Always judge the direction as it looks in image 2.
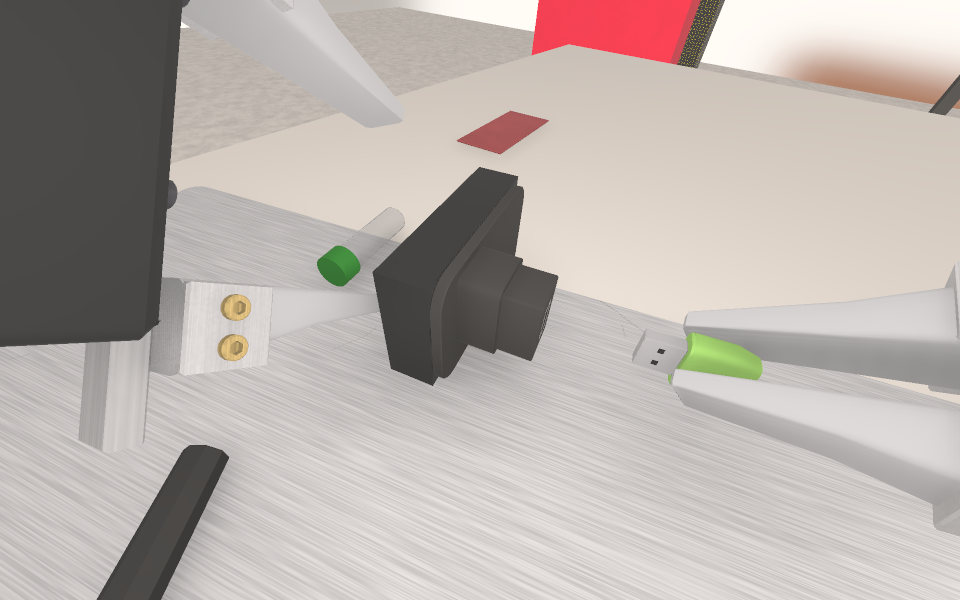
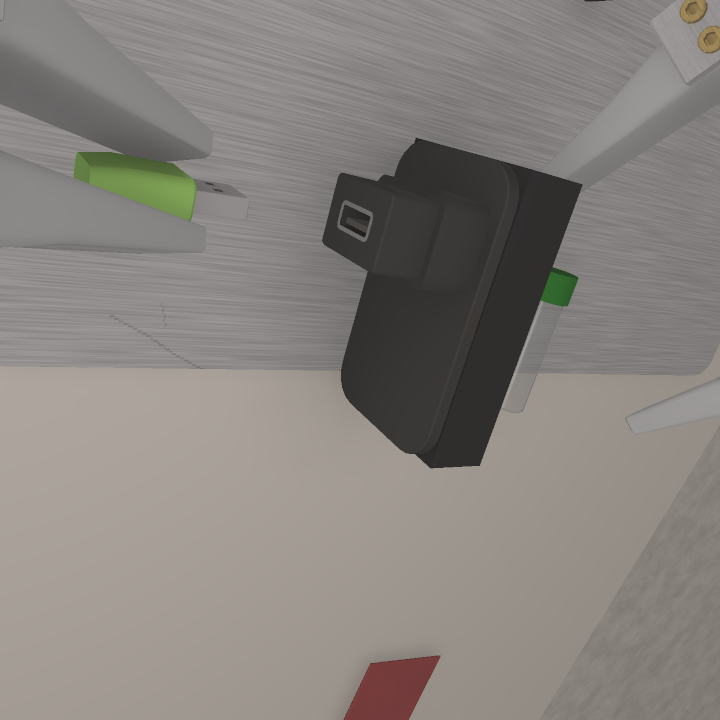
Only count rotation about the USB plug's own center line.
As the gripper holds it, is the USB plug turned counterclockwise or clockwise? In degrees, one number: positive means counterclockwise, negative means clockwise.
-25
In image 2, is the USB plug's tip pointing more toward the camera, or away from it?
Away
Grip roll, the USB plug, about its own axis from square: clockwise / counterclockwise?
Clockwise
